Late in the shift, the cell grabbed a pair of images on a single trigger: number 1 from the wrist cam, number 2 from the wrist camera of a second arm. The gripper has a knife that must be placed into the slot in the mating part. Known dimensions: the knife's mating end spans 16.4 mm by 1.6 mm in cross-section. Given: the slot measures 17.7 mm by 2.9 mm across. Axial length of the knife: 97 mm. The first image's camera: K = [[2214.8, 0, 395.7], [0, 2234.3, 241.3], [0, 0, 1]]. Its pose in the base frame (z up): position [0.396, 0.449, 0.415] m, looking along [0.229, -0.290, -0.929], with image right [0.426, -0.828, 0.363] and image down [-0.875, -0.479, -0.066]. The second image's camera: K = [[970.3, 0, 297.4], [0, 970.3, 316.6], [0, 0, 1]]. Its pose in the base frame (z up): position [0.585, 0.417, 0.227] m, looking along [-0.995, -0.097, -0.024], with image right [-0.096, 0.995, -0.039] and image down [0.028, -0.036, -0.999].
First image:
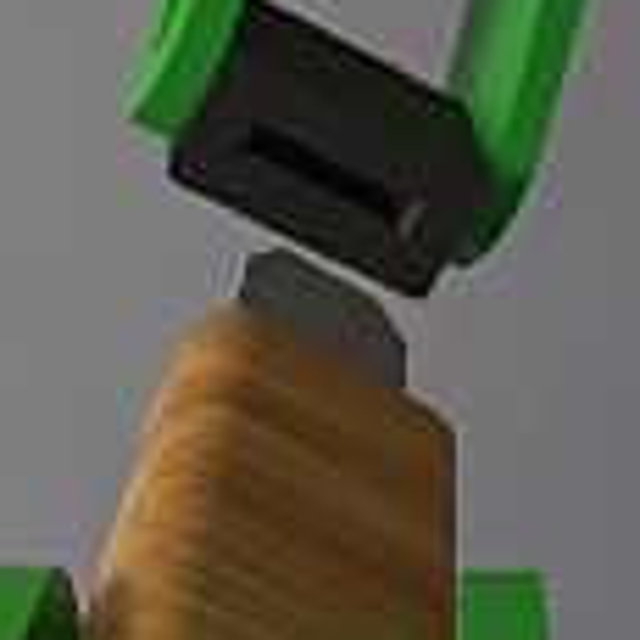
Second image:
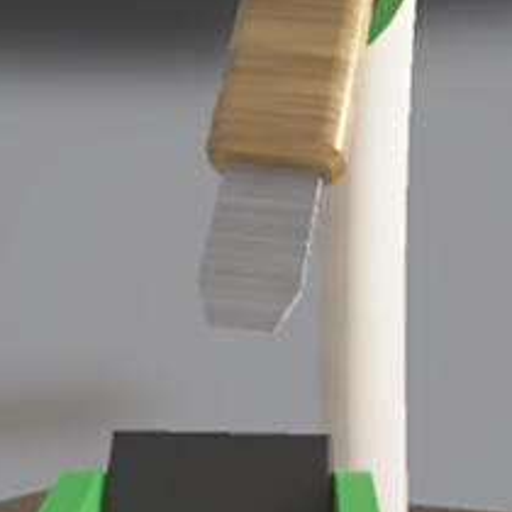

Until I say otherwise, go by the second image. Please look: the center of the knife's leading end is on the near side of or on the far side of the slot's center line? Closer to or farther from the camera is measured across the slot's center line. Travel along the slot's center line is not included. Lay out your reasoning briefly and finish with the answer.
The second image: tip at (240, 331), slot at (227, 452)
The first image: tip at (328, 276), slot at (330, 180)
Let g be the gap along the axis, d the offset away from the second image's camera, and s the offset to the right in the second image
s ≈ 0.5 mm
In the second image it looks 18.5 mm out along the axis: 0.93 g - 0.36 d = 18.5
In the first image it looks 8.8 mm out along the axis: 0.36 g + 0.81 d - 0.46 s = 8.8
Solving: g = 20.7 mm, d = 2.0 mm
So: Far side
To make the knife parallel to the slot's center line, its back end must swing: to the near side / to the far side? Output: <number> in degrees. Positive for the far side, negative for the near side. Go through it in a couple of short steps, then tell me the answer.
Tip at (240, 331)
50 mm back along its center line: (290, 85)
If it were straight, that would be at (257, 85)
The difference has a component of 3.9 px to the near side
At about 3.91 px/mm, that's 3.9 / 3.91 = 1.0 mm
Its back end leans asin(1.0 / 50) = 1° that way, so its tip points to the far side
So: 1
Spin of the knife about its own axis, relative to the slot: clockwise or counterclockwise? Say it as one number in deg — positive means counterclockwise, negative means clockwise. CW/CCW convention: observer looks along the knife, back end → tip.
-1
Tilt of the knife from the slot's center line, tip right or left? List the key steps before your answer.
Tip at (240, 331)
50 mm back along its center line: (290, 85)
If it were straight, that would be at (257, 85)
The difference has a component of 32.3 px right
At about 5.62 px/mm, that's 32.3 / 5.62 = 5.7 mm
Its back end leans asin(5.7 / 50) = 7° that way, so its tip points left
So: Left
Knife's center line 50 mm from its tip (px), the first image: (293, 518)
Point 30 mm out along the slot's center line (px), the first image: (347, 302)
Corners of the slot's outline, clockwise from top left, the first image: (260, 129), (413, 206), (399, 229), (246, 153)
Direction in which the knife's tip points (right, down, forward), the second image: [-0.15, 0.87, -0.48]
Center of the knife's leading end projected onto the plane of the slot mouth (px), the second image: (230, 458)
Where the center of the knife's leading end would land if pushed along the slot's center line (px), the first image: (319, 194)
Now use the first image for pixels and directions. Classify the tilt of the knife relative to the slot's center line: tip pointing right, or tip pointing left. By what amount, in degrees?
Right, 5°
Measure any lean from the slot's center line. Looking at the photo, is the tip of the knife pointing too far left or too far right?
It's pointing too far right.
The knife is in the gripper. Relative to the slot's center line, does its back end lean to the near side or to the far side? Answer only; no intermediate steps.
Near side
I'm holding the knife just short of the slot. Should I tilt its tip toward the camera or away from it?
Toward the camera.
